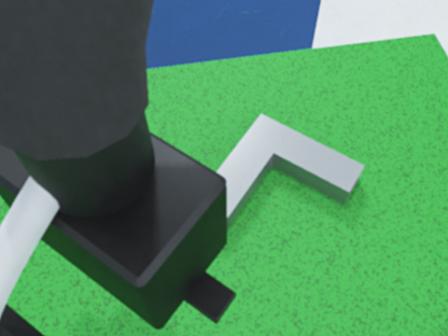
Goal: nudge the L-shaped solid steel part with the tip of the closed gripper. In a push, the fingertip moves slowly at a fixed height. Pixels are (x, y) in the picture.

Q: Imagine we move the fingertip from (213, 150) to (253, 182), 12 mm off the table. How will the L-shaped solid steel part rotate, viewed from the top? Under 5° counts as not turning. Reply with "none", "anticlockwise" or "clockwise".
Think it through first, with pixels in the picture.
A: In the picture, it goes mostly right.
The center of mass is at (273, 168).
The push's line passes below the center of mass.
Pushing right, below the center of mass, turns it counterclockwise.
Answer: anticlockwise
